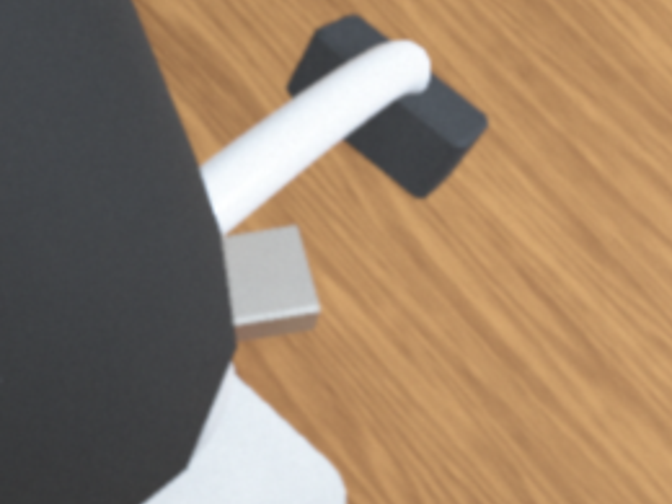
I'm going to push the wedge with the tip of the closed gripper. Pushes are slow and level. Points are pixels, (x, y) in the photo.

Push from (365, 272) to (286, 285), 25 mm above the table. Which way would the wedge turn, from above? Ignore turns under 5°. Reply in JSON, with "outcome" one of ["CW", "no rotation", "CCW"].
{"outcome": "no rotation"}
